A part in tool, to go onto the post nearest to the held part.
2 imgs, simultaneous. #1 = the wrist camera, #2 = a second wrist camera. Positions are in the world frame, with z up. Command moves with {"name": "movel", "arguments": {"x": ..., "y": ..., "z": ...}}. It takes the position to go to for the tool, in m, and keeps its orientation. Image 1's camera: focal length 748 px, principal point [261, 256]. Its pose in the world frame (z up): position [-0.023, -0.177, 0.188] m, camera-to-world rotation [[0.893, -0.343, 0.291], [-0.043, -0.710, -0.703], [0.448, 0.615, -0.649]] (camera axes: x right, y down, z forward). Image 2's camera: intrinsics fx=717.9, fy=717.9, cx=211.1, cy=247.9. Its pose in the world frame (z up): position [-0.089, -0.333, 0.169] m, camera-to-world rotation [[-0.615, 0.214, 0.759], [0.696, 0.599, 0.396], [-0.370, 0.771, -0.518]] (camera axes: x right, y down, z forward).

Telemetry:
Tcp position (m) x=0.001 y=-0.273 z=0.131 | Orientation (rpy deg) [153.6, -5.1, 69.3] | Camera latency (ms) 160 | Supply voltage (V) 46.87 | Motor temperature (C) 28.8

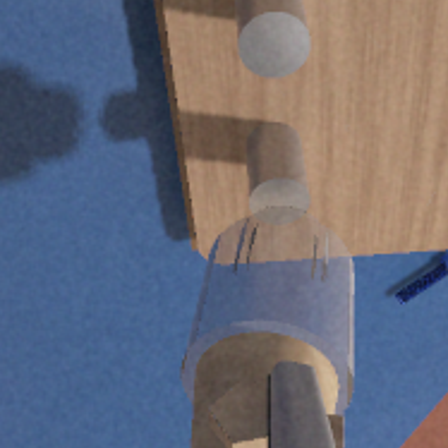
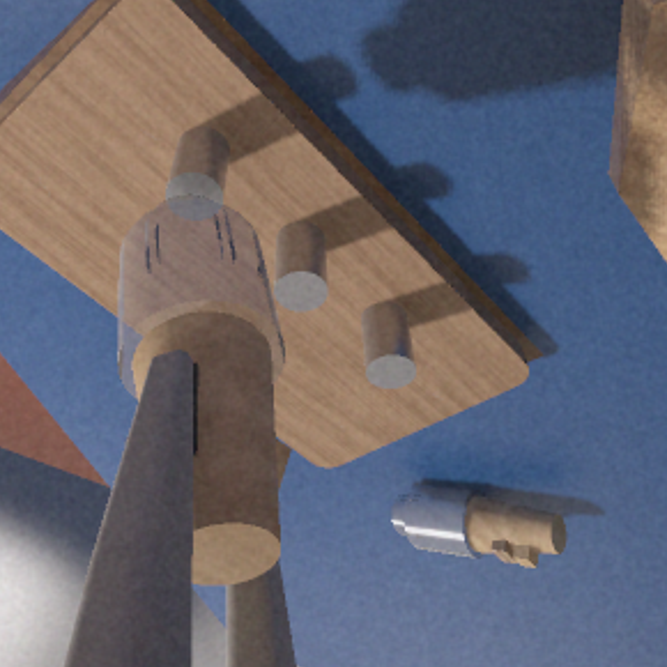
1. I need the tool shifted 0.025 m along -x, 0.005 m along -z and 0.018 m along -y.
{"name": "movel", "arguments": {"x": -0.024, "y": -0.291, "z": 0.126}}
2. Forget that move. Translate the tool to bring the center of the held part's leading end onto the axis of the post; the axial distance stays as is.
{"name": "movel", "arguments": {"x": 0.001, "y": -0.273, "z": 0.131}}
